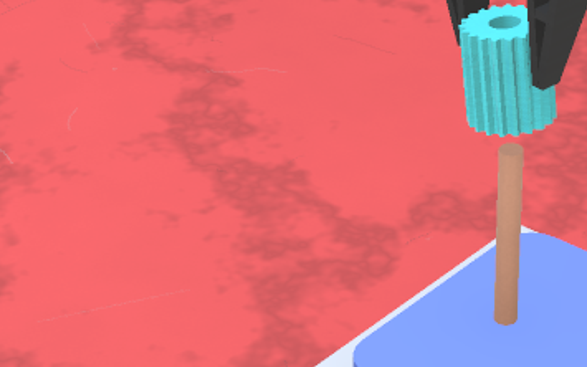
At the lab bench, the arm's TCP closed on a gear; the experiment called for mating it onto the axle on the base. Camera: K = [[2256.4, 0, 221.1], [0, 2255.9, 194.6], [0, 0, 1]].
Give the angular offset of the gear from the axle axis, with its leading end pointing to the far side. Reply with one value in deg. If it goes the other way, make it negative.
-5

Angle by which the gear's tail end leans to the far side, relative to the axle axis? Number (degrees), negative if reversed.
5

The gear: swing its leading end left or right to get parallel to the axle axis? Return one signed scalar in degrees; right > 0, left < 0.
-6

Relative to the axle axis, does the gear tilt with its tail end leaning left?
Yes
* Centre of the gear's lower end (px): (511, 117)
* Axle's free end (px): (511, 149)
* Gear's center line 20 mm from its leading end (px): (505, 37)
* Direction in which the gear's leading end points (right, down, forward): [0.13, 0.88, 0.45]
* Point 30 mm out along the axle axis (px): (514, 36)
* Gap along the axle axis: 9 mm
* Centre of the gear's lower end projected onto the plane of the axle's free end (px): (510, 149)
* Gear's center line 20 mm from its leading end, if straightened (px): (514, 41)
